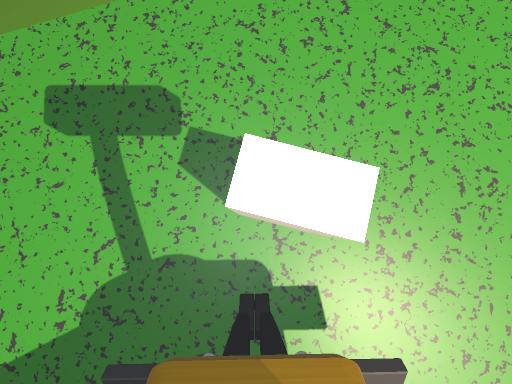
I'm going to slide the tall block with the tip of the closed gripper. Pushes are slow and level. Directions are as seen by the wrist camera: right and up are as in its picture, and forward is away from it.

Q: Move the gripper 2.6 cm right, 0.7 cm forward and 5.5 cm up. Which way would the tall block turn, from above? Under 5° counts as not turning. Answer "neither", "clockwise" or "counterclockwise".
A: counterclockwise

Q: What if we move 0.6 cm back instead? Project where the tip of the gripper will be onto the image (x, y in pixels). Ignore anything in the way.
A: (254, 302)
